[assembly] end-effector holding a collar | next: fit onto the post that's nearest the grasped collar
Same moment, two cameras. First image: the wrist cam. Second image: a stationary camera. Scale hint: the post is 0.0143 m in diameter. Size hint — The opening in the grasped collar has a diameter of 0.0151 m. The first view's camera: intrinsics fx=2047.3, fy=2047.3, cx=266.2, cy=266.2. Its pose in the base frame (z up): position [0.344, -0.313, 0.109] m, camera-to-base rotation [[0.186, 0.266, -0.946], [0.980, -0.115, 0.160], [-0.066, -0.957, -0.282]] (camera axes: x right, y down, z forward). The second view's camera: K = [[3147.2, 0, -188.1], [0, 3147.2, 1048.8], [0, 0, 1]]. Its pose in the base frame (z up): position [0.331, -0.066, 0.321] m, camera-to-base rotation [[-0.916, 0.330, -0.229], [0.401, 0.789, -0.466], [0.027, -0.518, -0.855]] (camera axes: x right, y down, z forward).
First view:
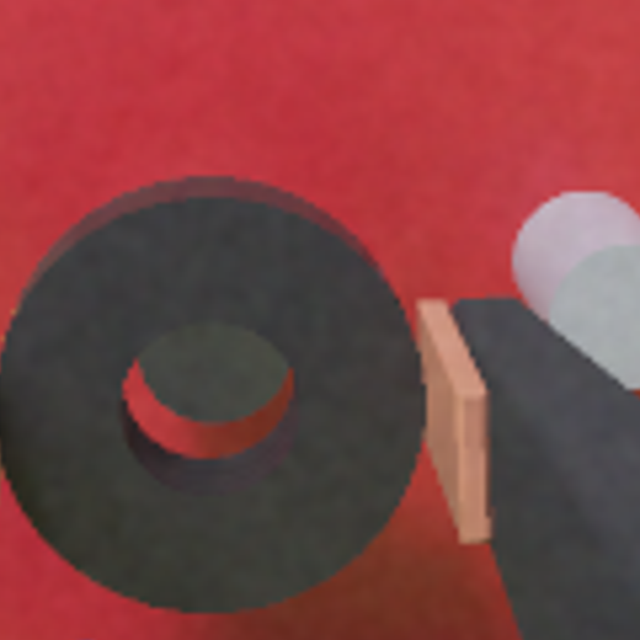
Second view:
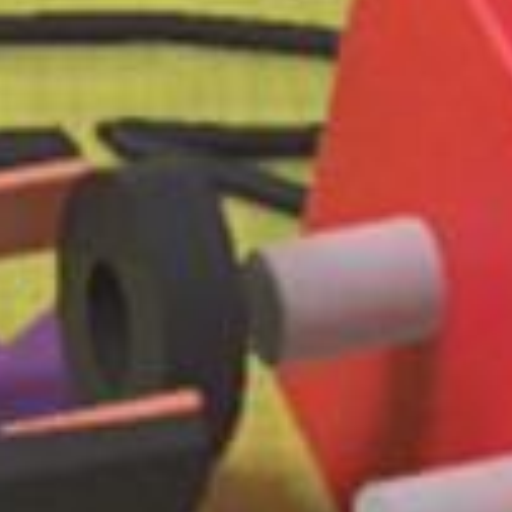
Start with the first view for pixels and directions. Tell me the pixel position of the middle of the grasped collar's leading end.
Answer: x=208, y=376
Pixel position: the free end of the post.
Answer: x=214, y=350
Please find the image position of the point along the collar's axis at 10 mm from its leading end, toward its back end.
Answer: x=210, y=408
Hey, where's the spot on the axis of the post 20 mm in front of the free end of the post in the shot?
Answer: x=221, y=427
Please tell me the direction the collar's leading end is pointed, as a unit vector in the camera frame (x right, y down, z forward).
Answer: [-0.05, -0.22, 0.98]
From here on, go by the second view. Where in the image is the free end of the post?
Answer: x=262, y=308
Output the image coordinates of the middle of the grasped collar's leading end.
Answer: x=190, y=313
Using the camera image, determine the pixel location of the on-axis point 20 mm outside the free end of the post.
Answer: x=102, y=339
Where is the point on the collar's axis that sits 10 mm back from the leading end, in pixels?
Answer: x=111, y=324
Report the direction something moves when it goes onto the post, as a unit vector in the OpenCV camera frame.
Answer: [0.96, -0.22, 0.16]
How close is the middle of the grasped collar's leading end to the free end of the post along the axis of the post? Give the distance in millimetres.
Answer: 9 mm
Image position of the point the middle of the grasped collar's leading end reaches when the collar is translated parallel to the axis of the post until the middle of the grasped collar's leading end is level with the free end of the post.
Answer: x=260, y=299
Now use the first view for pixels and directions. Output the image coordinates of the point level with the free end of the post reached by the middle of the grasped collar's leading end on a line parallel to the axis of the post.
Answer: x=205, y=344
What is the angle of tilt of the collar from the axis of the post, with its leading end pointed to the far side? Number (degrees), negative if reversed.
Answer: 3.8
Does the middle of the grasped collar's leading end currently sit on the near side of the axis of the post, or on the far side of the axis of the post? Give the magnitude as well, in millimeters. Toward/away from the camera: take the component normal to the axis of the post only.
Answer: 1 mm to the near side
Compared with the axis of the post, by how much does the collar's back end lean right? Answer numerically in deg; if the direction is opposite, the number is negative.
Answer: -0.2
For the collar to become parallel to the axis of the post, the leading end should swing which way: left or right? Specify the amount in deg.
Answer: 0.2° left
